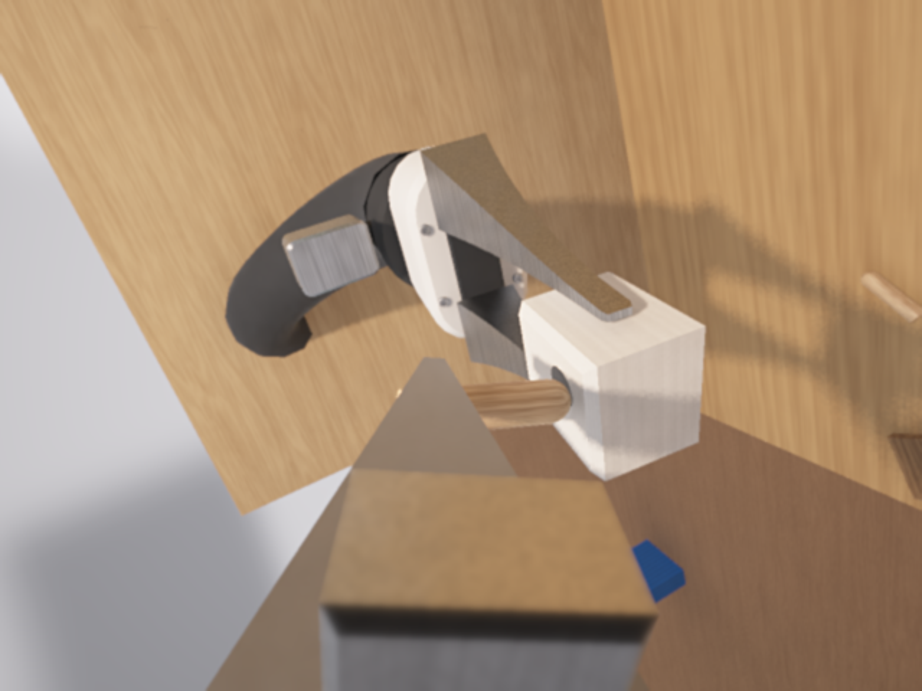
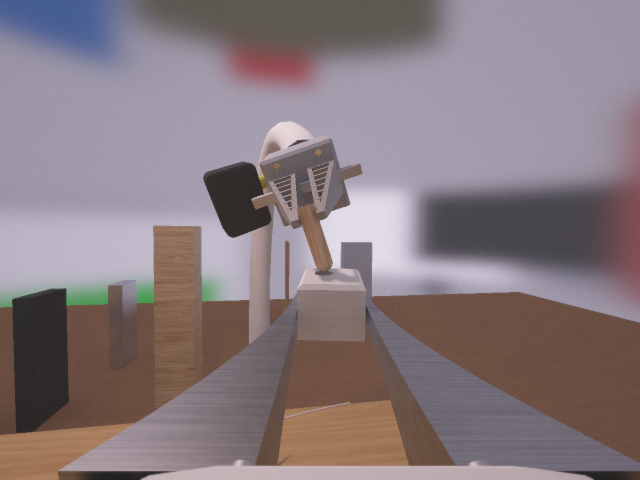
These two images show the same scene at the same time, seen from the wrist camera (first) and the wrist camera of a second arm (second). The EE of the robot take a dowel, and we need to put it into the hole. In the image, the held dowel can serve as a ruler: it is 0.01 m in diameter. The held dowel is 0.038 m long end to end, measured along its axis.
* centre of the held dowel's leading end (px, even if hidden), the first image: (567,399)
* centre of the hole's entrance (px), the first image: (561,386)
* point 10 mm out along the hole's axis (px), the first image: (522,400)
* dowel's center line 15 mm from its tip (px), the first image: (506,404)
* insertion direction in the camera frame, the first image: [0.93, -0.33, 0.17]
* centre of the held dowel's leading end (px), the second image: (326,270)
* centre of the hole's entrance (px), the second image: (324,273)
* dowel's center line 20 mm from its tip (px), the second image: (315,237)
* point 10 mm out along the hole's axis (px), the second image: (324,255)
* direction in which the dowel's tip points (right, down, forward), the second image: [0.31, 0.94, 0.13]
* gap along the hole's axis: 0.5 mm
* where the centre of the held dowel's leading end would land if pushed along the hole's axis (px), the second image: (326,271)
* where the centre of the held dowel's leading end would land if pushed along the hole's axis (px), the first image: (569,398)
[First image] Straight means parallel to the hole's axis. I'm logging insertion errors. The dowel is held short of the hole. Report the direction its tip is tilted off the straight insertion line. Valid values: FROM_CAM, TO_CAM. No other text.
FROM_CAM
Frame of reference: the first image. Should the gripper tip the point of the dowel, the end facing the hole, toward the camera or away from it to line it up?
Toward the camera
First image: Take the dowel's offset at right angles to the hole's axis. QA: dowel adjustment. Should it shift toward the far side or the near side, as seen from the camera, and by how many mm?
Far side, 1.8 mm
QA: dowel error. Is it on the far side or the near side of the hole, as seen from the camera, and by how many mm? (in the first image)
Near side, 1.8 mm
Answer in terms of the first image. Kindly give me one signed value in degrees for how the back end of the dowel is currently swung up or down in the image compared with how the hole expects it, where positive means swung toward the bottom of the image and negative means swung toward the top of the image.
-14°
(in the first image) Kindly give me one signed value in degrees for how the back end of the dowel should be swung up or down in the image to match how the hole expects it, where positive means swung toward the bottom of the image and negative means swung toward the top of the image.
+14°
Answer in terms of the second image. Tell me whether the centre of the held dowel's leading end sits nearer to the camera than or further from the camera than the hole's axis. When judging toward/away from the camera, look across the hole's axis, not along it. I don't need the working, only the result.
further
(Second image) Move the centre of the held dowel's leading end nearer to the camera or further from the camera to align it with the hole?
nearer
